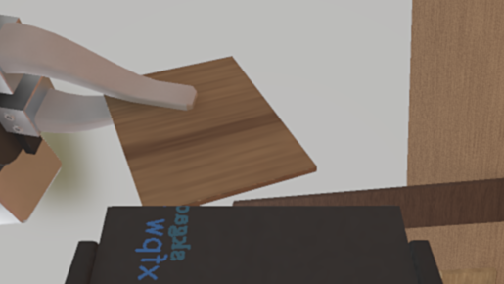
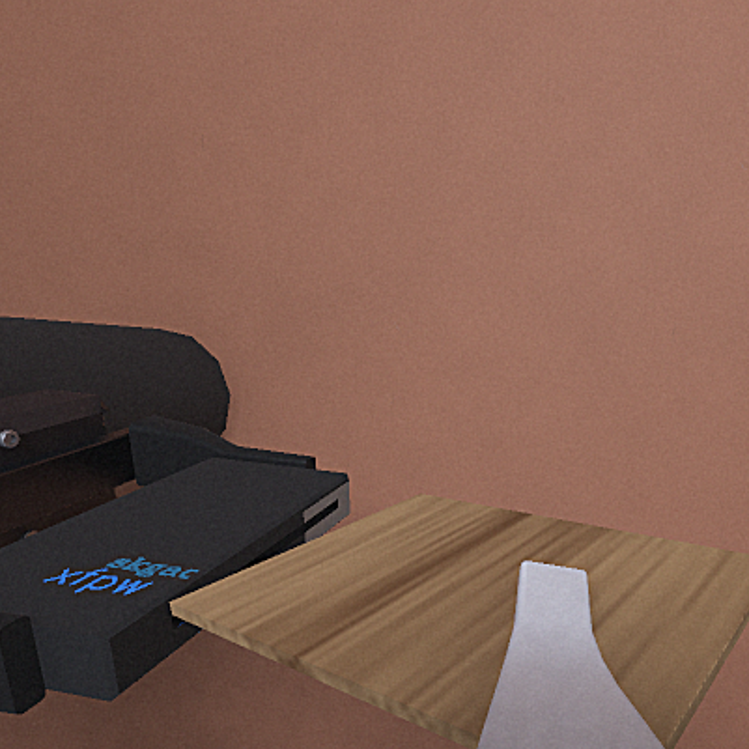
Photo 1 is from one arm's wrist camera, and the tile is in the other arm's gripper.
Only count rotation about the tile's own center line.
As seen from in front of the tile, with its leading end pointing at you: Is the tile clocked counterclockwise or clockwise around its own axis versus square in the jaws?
clockwise
